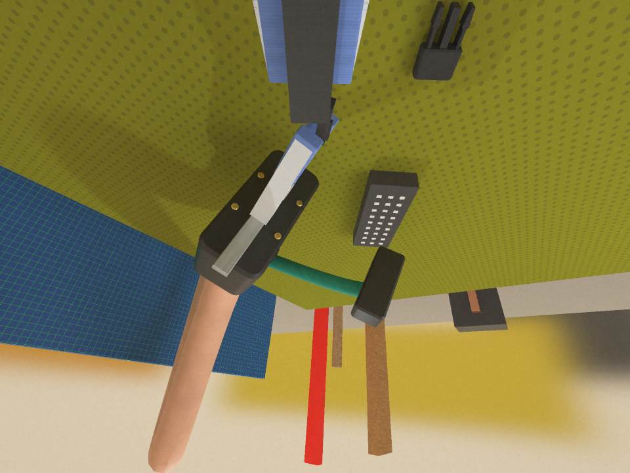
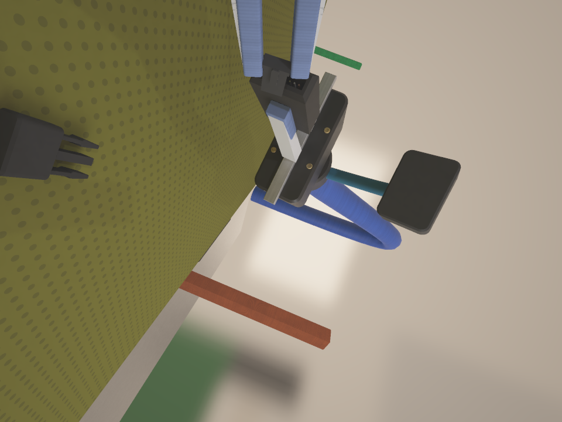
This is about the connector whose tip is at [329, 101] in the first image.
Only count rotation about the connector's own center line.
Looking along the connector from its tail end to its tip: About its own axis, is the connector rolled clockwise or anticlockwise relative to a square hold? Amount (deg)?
12° clockwise
